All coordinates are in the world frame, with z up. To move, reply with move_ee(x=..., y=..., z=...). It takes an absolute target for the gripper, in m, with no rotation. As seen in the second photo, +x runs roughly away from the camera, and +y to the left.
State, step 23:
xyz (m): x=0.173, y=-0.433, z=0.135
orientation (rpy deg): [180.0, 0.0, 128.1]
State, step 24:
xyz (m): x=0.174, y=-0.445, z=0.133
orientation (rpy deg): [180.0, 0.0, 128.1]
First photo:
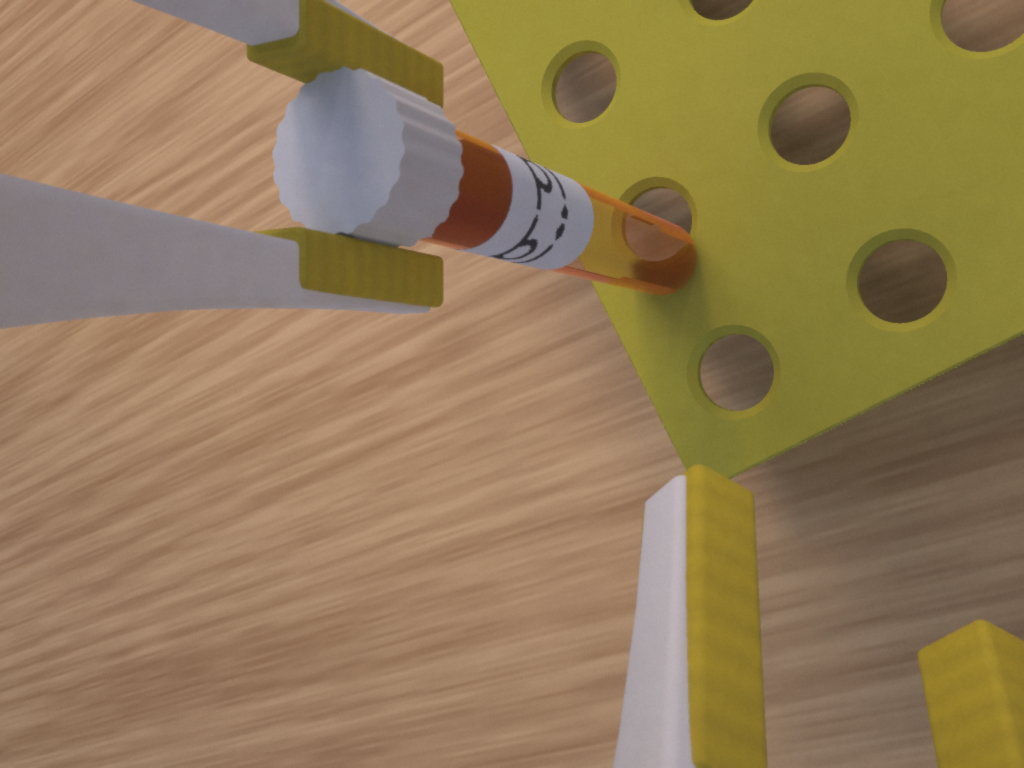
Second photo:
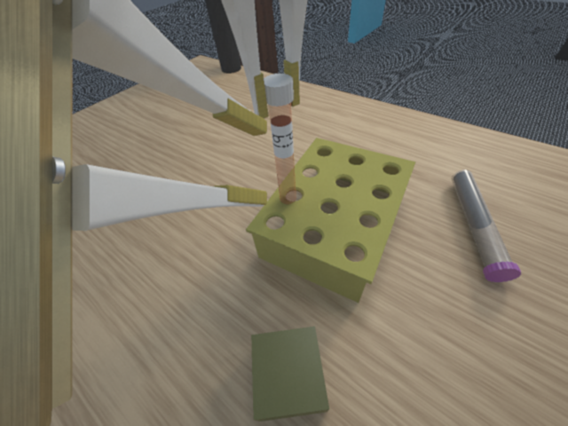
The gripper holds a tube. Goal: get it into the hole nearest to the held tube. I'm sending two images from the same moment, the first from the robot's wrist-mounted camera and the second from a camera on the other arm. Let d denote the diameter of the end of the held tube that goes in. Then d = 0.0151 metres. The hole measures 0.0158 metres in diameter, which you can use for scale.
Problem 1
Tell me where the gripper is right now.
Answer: x=0.174, y=-0.445, z=0.133
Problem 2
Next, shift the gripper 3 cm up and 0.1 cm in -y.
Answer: move_ee(x=0.174, y=-0.446, z=0.163)
